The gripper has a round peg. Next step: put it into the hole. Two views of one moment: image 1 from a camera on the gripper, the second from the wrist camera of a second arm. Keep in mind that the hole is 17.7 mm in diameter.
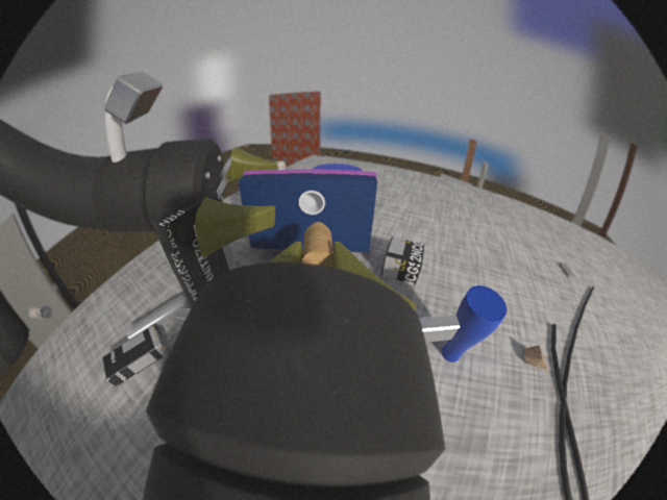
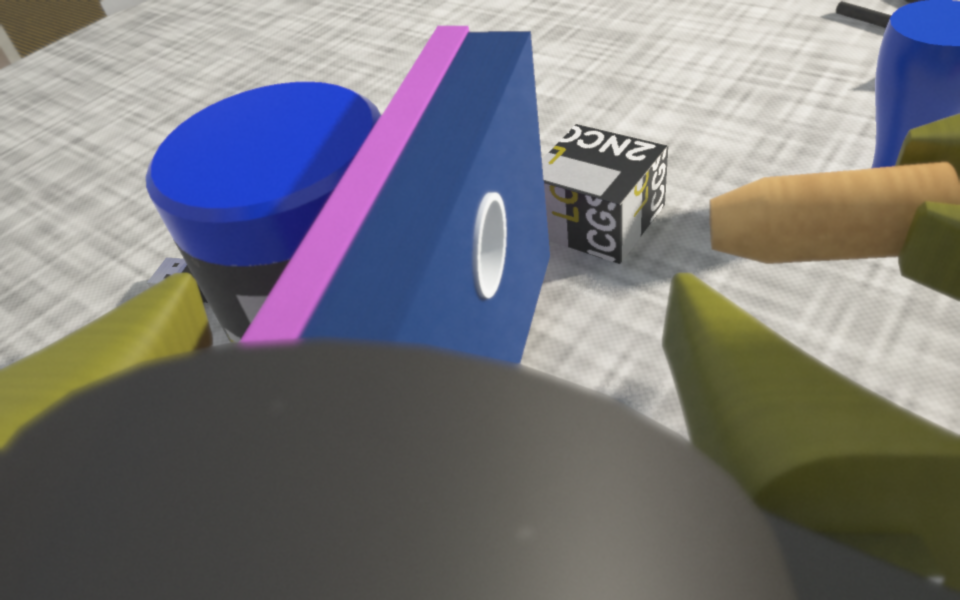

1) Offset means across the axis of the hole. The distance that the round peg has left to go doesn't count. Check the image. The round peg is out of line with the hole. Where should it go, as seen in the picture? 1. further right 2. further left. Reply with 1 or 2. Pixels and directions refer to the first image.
2
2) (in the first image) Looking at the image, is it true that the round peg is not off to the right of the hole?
No
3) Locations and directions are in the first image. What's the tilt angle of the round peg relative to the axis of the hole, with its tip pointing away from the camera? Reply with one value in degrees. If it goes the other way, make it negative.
6
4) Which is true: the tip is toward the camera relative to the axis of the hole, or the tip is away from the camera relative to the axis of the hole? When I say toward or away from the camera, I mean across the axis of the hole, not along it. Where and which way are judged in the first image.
toward
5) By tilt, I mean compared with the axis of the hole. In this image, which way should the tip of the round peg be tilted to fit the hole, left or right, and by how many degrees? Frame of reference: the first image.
Right, 4 degrees
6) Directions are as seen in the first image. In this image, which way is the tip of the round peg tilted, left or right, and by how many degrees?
Left, 4 degrees
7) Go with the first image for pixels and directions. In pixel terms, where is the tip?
(317, 228)
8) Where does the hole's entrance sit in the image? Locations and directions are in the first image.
(311, 203)
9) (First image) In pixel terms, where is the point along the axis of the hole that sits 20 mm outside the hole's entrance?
(308, 215)
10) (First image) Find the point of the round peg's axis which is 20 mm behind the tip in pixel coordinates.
(317, 244)
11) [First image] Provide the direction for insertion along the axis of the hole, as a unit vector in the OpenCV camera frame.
[0.04, -0.60, 0.80]
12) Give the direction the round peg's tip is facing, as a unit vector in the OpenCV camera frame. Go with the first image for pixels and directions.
[-0.06, -0.53, 0.85]
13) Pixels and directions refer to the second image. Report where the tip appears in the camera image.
(710, 224)
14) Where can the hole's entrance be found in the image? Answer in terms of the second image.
(492, 245)
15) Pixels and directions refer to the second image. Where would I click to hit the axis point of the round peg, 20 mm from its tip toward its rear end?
(828, 216)
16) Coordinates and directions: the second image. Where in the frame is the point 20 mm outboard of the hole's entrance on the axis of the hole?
(596, 252)
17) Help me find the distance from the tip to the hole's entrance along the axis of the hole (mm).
40.0 mm
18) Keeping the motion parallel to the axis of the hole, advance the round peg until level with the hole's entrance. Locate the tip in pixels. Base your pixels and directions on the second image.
(502, 212)
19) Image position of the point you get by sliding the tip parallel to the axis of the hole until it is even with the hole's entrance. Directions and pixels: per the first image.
(322, 201)
